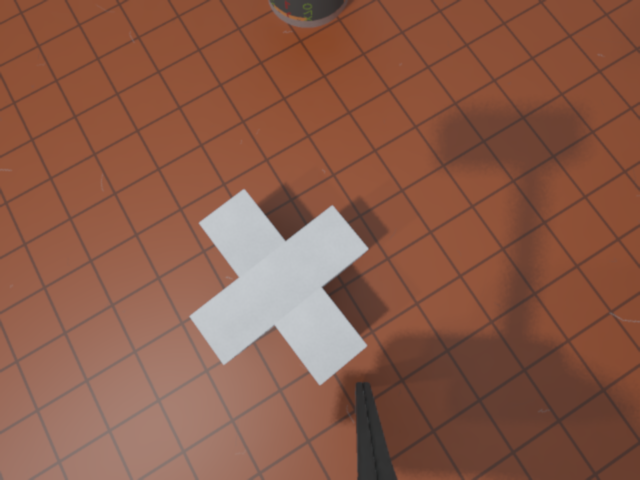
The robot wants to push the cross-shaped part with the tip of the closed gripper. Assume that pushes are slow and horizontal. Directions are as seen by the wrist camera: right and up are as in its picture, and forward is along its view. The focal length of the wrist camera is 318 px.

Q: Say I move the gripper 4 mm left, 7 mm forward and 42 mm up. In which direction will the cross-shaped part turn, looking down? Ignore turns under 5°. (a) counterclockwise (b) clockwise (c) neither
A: a

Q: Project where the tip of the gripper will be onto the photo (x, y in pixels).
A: (353, 302)

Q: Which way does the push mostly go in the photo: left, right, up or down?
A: up
